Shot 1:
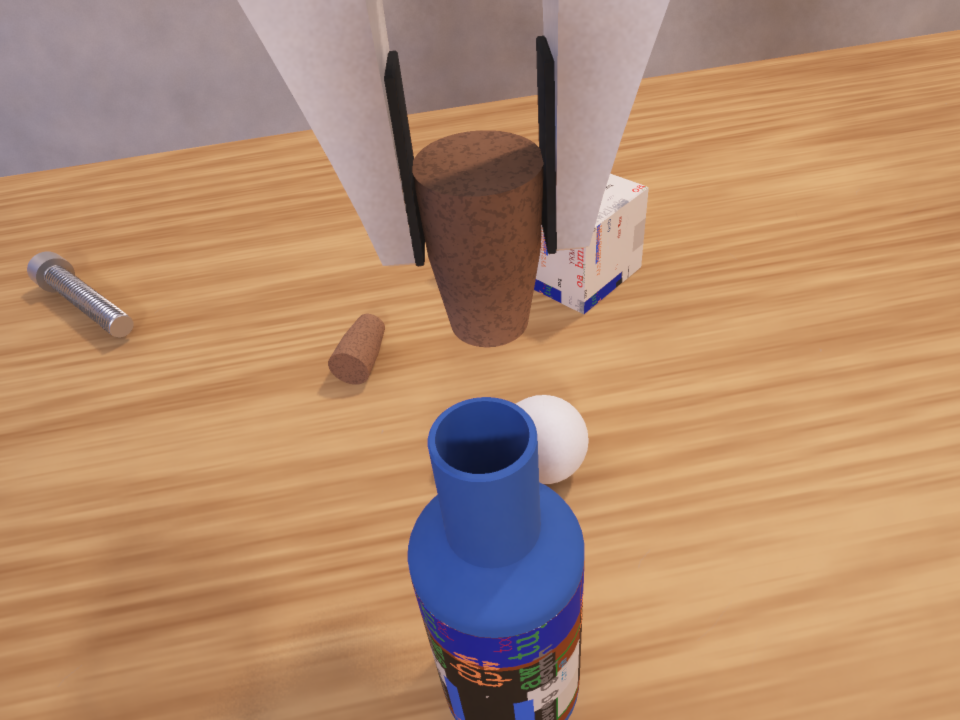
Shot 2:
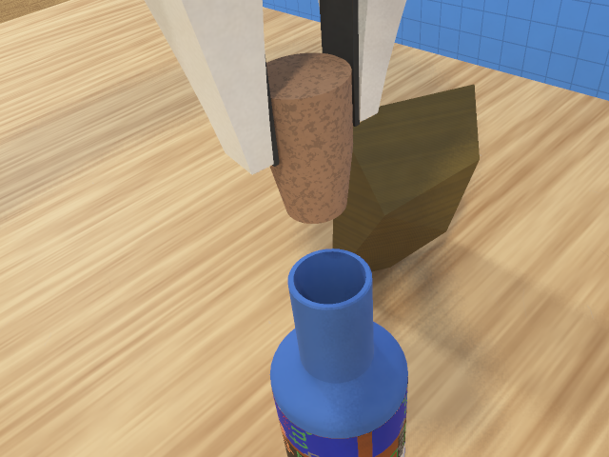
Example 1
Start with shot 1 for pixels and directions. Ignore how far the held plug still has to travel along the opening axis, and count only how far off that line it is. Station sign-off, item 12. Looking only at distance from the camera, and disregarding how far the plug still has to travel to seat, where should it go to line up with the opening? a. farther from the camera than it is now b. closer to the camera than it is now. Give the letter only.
b

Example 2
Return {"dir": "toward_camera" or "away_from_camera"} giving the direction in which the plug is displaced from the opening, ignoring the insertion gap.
{"dir": "away_from_camera"}

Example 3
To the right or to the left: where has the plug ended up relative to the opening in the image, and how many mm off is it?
To the right, 3.4 mm
